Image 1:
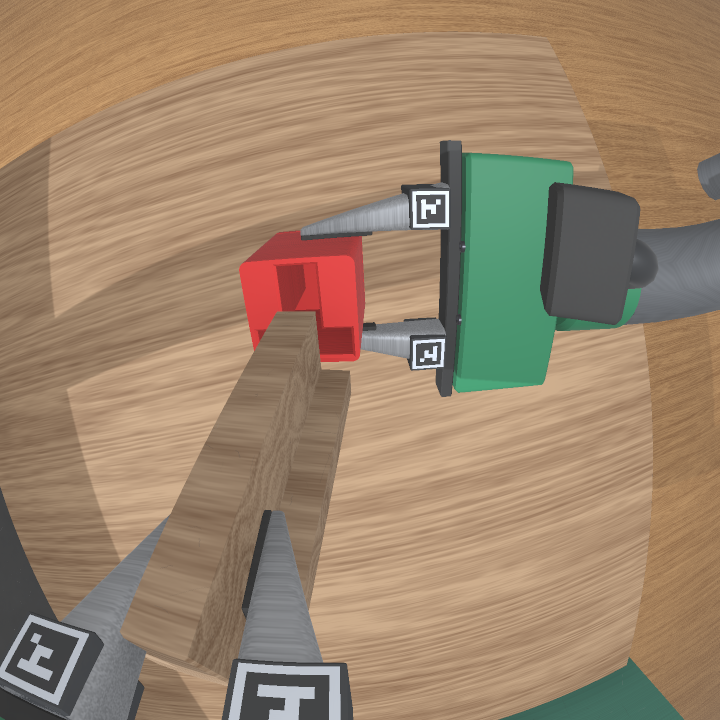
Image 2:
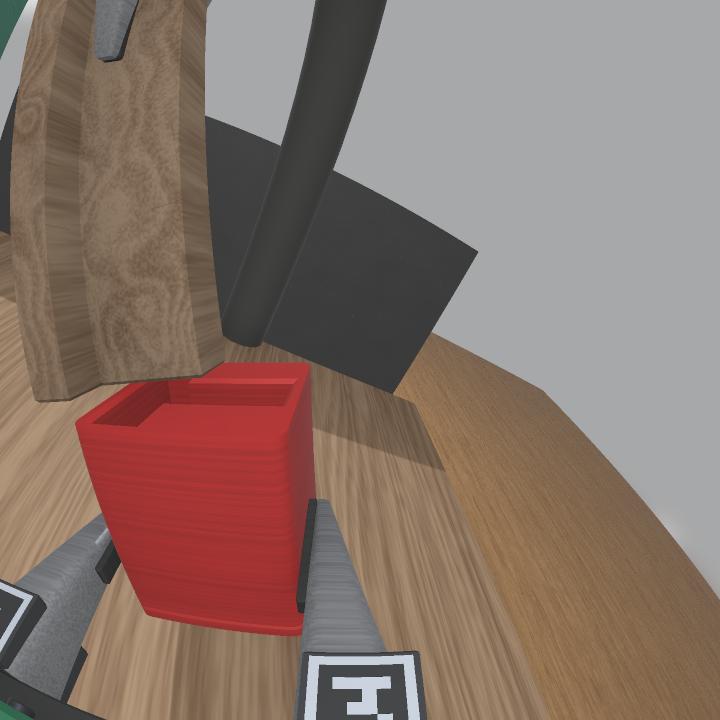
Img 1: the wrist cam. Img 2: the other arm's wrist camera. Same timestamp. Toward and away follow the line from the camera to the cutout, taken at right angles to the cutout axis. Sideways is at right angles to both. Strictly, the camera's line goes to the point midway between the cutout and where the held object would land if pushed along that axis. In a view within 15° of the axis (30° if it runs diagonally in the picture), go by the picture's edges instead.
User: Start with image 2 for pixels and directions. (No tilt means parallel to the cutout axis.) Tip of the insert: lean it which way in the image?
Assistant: Left

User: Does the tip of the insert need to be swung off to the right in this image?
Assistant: No.

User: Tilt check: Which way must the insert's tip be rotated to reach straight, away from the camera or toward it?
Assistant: The tip must be rotated 5° away from the camera.

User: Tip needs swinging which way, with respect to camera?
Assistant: Away from the camera.

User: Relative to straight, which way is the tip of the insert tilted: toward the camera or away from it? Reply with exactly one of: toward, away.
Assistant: toward

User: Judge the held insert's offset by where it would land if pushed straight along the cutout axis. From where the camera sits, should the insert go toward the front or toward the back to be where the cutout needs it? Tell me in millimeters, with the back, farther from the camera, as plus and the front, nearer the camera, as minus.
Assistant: -8 mm

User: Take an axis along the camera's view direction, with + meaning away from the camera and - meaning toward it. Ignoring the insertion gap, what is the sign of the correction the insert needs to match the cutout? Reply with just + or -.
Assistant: -

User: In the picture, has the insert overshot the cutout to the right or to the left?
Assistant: It has overshot to the left.
